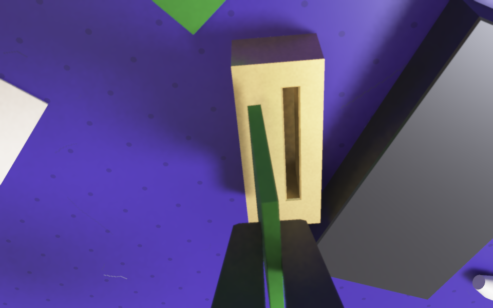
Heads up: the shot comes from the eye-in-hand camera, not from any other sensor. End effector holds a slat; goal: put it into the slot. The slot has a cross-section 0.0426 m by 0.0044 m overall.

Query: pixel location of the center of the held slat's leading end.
(258, 165)

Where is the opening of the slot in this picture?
(292, 149)

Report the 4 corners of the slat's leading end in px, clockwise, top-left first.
(247, 105), (260, 103), (268, 214), (257, 215)

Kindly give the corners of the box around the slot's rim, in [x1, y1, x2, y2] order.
[282, 87, 299, 200]

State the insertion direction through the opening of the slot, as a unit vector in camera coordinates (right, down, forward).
[-0.02, -0.63, 0.78]

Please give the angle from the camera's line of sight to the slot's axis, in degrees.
39

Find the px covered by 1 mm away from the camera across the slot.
2.6

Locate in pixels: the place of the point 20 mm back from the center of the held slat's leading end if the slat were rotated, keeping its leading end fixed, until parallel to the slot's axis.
(261, 215)

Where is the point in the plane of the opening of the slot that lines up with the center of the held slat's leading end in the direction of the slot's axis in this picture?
(258, 150)

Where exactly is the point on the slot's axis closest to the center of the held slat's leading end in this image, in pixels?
(294, 163)

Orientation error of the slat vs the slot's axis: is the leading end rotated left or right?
left

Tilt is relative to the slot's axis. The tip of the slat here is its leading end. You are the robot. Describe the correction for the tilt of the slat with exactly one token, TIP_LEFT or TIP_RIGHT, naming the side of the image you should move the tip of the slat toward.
TIP_RIGHT

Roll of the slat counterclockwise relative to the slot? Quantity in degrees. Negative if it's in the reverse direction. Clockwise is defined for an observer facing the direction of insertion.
0
